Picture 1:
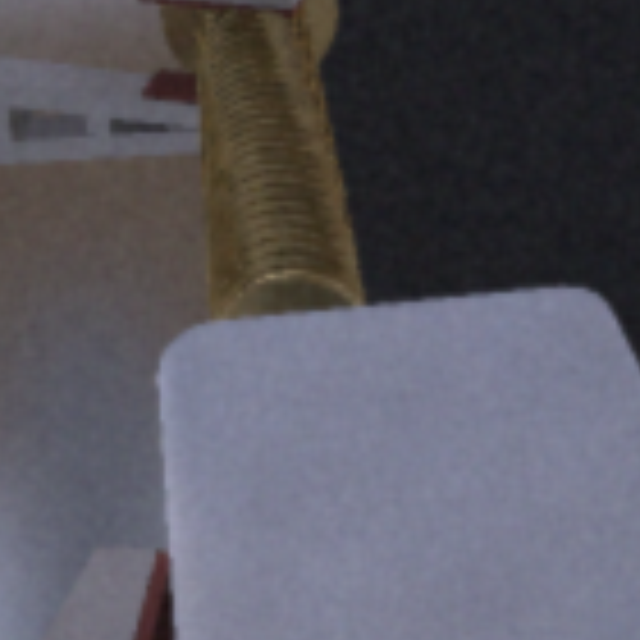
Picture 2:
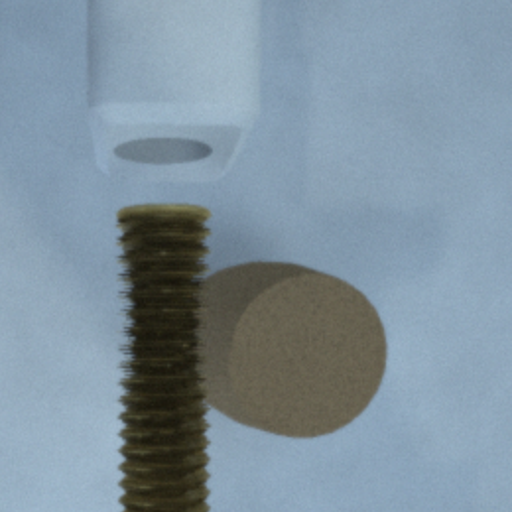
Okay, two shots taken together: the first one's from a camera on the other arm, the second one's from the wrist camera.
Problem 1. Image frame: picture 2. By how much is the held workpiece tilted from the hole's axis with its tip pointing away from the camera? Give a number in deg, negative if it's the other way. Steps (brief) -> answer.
If it were straight, the held workpiece would be seen about 80° from end-on
It's seen about 82° from end-on
Its back end leans 82 - 80 = 2° away from the camera, so its tip points towards the camera
So: -2

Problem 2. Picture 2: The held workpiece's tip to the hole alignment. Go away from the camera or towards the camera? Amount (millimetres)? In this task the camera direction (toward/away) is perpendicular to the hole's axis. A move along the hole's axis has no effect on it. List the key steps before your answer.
Picture 2: tip at (163, 210), hole at (162, 151)
Picture 1: tip at (292, 345), hole at (350, 402)
Let g be the gap along the axis, d the offset away from picture 2's camera, and s the offset to the right in picture 2
s ≈ 0.1 mm
In picture 2 it looks 8.9 mm out along the axis: 0.97 g + 0.25 d = 8.9
In picture 1 it looks -4.2 mm across the axis (right is positive): 0.98 d - 0.21 s = -4.2
Solving: g = 10.3 mm, d = -4.3 mm
So: away, 4.3 mm

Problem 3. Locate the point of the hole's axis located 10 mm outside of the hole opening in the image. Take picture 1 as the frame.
(336, 342)

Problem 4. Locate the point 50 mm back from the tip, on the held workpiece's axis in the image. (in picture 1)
(264, 123)

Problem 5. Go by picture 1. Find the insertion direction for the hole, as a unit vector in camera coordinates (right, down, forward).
[0.20, 0.44, -0.87]

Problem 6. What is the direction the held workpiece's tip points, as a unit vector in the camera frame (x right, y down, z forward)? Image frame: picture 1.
[0.17, 0.44, -0.88]

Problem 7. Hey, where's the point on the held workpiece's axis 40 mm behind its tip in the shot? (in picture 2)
(164, 454)

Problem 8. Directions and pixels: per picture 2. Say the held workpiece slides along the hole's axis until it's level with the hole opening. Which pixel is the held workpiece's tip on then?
(163, 144)

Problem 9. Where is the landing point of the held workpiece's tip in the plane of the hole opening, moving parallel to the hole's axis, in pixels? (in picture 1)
(304, 407)

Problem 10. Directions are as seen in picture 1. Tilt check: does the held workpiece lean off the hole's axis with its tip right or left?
left

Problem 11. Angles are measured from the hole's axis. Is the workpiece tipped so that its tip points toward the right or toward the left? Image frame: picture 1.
Its tip points toward the left.
